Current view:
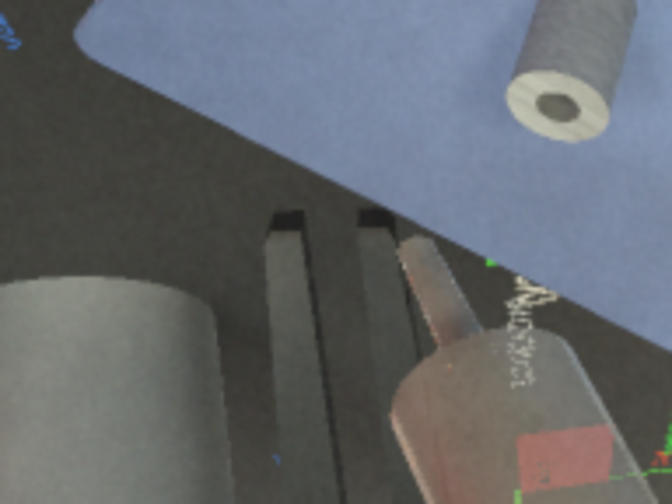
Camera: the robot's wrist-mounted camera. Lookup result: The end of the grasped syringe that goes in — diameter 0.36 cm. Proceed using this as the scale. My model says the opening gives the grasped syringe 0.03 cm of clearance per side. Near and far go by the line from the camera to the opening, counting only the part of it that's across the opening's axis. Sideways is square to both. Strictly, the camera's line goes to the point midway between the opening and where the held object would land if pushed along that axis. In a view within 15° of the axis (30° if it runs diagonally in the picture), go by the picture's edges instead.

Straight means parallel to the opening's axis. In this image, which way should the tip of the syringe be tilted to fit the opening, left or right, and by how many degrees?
Right, 29 degrees
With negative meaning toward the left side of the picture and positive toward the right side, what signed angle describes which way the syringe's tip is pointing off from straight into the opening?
-29°
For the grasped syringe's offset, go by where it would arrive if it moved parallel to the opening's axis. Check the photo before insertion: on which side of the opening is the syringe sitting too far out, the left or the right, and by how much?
The left, 8 mm
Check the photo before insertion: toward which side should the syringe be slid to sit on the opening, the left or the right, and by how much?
The right, 8 mm
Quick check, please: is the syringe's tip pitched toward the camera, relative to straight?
No
